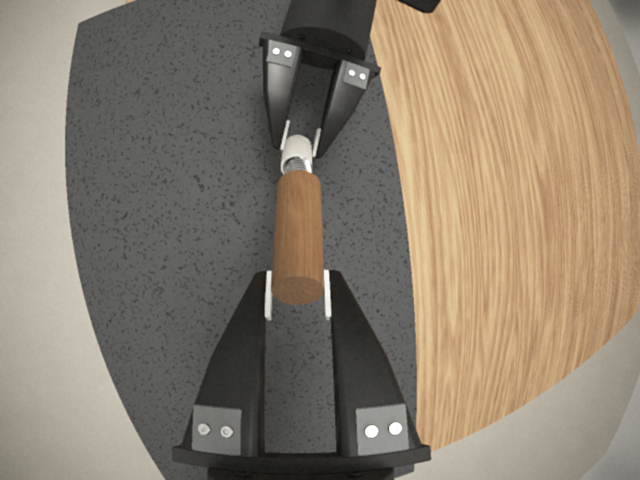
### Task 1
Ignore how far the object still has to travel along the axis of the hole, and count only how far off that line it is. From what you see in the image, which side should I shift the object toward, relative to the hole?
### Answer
The left
